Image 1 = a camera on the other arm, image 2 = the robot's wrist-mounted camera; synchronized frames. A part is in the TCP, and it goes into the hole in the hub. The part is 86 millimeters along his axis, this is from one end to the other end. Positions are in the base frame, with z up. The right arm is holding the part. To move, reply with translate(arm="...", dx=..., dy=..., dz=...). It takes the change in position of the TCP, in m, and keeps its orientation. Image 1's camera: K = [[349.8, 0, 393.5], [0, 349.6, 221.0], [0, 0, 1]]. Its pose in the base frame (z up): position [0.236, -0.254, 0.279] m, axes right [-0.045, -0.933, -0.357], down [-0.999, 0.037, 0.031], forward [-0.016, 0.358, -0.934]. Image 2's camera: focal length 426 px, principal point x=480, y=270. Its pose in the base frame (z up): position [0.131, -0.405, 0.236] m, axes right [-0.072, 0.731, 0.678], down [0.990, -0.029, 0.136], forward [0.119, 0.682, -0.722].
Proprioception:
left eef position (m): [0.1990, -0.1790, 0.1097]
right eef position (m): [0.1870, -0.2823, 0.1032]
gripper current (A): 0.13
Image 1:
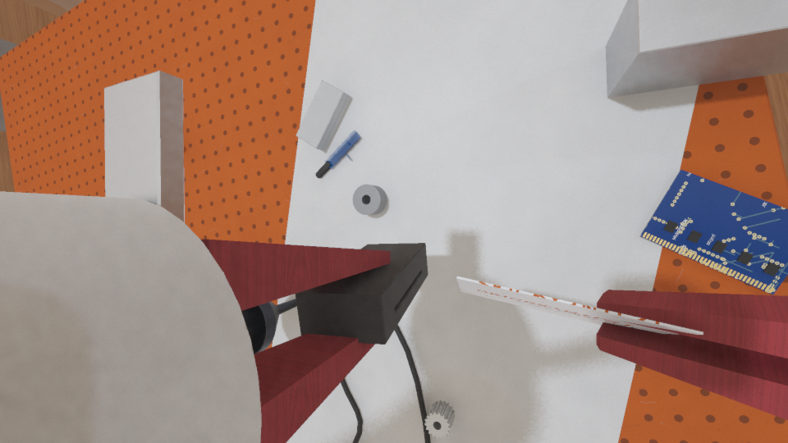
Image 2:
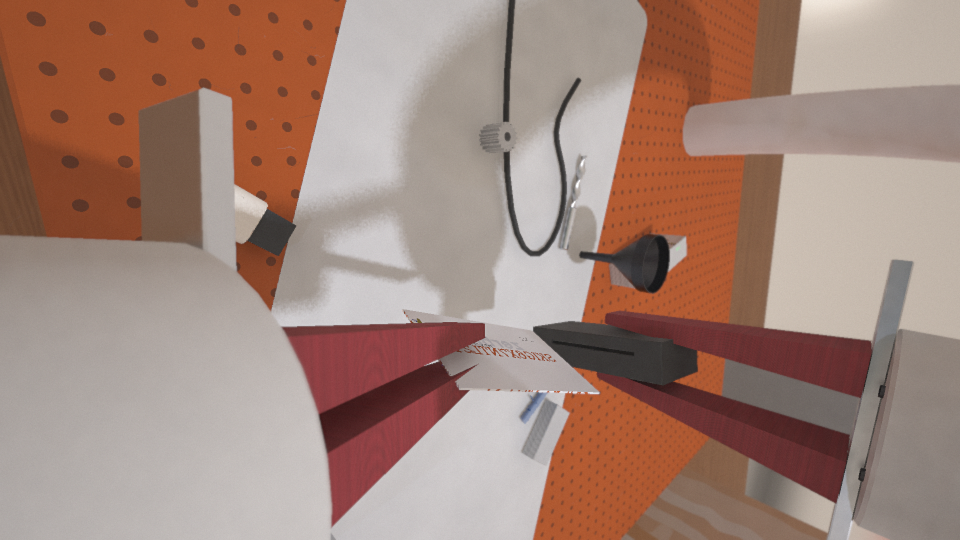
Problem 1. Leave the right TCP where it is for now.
translate(arm="right", dx=0.0000, dy=0.0000, dz=0.0000)

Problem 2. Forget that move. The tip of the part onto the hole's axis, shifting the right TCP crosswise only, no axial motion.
translate(arm="right", dx=-0.0024, dy=0.0001, dz=-0.0019)
